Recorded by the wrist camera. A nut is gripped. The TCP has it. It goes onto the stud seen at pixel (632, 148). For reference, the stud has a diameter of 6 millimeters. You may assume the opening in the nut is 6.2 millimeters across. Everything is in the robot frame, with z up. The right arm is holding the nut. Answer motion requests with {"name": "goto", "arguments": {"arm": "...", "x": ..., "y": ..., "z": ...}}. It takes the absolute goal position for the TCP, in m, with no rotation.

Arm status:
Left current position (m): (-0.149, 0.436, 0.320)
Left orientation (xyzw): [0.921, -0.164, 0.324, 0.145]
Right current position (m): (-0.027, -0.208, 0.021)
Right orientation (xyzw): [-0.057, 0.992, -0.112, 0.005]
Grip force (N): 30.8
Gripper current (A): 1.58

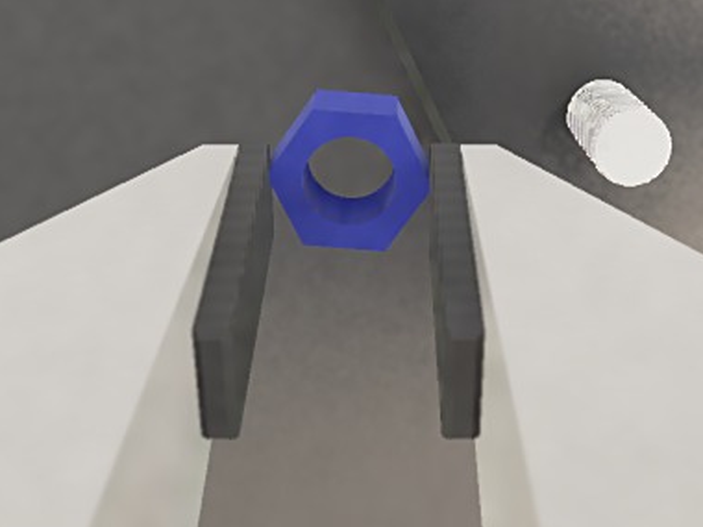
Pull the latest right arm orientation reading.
[-0.057, 0.992, -0.112, 0.005]
